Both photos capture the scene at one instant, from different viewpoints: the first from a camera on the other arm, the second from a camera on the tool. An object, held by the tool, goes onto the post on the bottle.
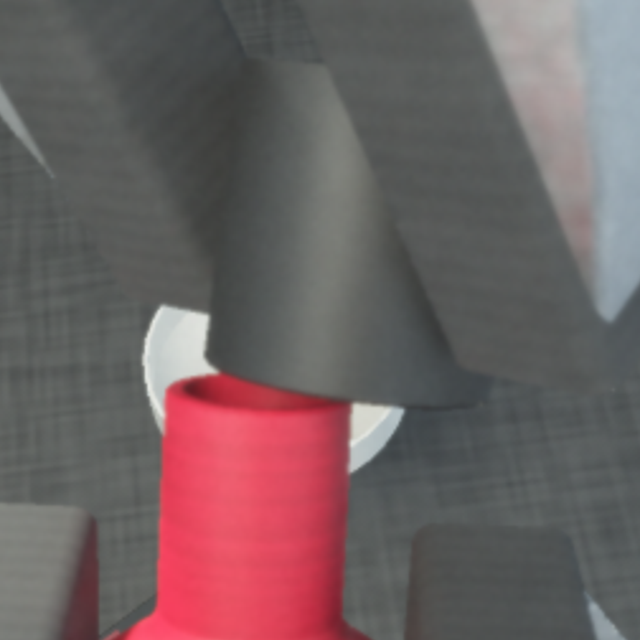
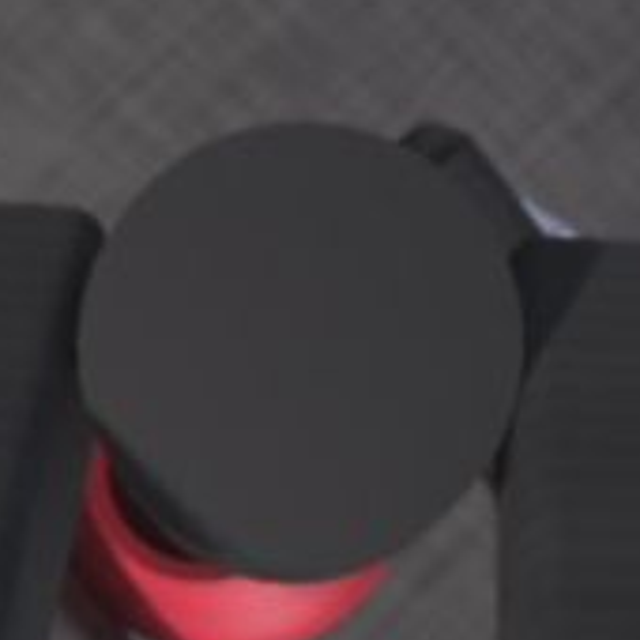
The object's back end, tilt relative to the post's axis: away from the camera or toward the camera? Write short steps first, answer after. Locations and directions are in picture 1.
If it were straight, the object would be seen about 78° from end-on
It's seen about 81° from end-on
Its back end leans 81 - 78 = 3° away from the camera, so its leading end points toward the camera
So: Away

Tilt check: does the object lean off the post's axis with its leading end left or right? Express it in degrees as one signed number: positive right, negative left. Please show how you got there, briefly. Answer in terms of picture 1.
Leading end at [346, 379]
10 mm back along its center line: [368, 216]
If it were straight, that would be at [354, 216]
The difference has a component of 14.4 px right
At about 16.59 px/mm, that's 14.4 / 16.59 = 0.9 mm
Its back end leans asin(0.9 / 10) = 5° that way, so its leading end points left
So: -5
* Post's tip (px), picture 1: [259, 390]
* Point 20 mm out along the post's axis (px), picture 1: [272, 61]
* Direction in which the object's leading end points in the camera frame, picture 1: [-0.13, 0.99, 0.11]
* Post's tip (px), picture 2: [205, 460]
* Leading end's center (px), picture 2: [295, 391]
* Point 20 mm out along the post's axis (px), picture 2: [173, 465]
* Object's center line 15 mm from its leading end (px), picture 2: [301, 349]
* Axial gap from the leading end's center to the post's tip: 1.0 mm
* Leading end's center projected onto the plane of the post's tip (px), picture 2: [296, 391]
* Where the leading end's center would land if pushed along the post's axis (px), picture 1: [345, 395]

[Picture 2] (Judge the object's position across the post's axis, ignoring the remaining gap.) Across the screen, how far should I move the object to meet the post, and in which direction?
4.2 mm to the left

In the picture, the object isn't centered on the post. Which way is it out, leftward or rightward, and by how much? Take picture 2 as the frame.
Rightward, 4.2 mm
